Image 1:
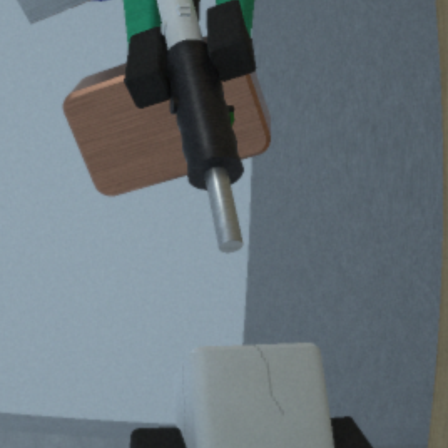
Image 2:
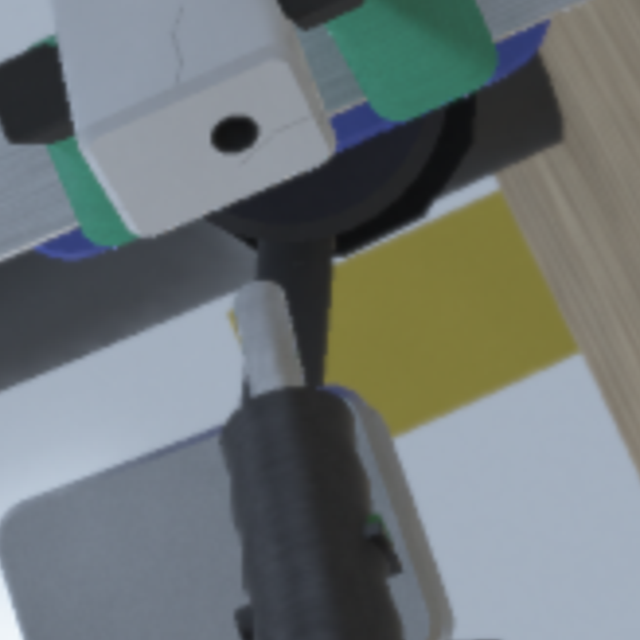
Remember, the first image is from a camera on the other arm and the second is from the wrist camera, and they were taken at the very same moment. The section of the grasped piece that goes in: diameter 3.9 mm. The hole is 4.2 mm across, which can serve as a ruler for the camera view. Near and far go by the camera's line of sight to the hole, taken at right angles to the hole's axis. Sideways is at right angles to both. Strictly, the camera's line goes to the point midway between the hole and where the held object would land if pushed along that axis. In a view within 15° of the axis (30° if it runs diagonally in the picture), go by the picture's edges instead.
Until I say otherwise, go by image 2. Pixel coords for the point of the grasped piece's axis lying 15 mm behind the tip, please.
[290, 447]
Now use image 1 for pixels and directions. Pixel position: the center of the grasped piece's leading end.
[231, 246]
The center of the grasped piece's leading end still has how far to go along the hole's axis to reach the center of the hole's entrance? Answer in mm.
18.6 mm
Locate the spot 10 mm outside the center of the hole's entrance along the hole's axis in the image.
[250, 297]
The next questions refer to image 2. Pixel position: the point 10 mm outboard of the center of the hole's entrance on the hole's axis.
[259, 215]
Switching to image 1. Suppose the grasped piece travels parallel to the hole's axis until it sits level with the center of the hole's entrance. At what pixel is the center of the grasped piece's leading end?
[246, 361]
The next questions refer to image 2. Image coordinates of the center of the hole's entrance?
[234, 134]
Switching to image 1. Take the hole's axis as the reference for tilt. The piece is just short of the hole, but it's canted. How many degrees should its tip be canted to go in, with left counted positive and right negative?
+3°
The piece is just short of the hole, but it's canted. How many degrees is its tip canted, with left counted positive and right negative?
-3°
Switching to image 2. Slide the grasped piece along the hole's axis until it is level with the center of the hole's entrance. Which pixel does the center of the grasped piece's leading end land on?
[213, 140]
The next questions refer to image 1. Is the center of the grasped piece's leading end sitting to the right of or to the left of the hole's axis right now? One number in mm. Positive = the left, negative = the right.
1.8
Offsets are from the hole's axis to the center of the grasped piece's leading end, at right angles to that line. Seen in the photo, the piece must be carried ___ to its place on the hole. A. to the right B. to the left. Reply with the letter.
A
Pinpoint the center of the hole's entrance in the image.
[258, 360]
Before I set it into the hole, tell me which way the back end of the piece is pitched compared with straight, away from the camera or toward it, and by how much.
Away from the camera by 3°
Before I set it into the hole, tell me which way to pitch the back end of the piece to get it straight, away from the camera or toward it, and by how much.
Toward the camera by 3°
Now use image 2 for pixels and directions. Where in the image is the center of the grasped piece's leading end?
[258, 299]
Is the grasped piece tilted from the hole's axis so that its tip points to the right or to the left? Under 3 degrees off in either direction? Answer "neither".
neither
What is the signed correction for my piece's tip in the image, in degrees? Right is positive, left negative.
-2°
